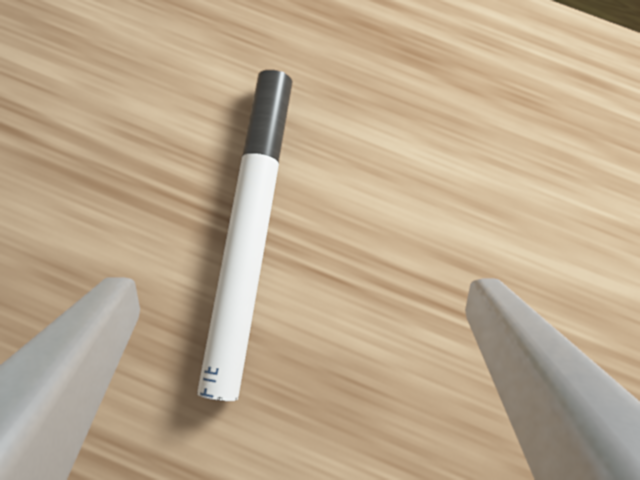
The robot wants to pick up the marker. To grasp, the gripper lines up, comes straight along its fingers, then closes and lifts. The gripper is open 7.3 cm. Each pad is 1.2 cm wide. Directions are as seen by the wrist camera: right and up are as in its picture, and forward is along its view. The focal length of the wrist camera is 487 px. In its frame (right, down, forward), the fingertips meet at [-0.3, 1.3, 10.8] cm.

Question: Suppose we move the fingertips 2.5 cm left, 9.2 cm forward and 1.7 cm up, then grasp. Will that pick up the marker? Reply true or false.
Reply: false

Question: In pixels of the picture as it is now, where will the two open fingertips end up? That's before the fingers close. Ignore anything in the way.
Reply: [161, 228] and [339, 229]

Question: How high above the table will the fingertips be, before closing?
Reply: 1.5 cm

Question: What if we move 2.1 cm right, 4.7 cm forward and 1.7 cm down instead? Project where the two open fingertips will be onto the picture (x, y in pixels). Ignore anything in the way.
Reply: [259, 333] and [488, 333]

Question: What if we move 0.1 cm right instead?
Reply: [140, 296] and [470, 297]

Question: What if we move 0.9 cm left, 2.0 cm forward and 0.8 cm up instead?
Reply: [133, 257] and [411, 259]

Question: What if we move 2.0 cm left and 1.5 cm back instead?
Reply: [0, 305] and [387, 306]

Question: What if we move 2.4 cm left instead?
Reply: [28, 296] and [360, 297]

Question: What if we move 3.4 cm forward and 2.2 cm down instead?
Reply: [181, 358] and [432, 358]

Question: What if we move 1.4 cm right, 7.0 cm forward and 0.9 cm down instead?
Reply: [247, 299] and [447, 300]
